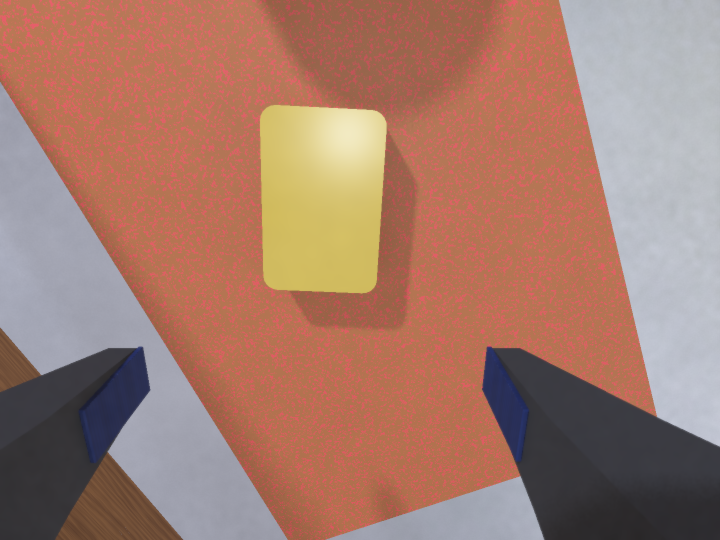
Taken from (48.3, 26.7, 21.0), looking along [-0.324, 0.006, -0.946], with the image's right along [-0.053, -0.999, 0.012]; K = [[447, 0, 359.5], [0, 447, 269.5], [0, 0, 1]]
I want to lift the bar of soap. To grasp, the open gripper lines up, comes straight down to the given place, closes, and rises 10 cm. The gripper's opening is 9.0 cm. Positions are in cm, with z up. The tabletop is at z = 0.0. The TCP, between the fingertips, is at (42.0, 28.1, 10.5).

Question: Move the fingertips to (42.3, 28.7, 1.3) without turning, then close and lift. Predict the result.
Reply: It's held firmly, and lifts cleanly.

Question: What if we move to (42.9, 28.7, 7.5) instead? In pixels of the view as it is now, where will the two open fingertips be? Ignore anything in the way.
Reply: (163, 294) and (440, 294)

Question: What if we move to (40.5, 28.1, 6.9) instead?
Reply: (201, 351) and (454, 351)

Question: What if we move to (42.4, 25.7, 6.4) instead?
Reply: (265, 290) and (521, 291)
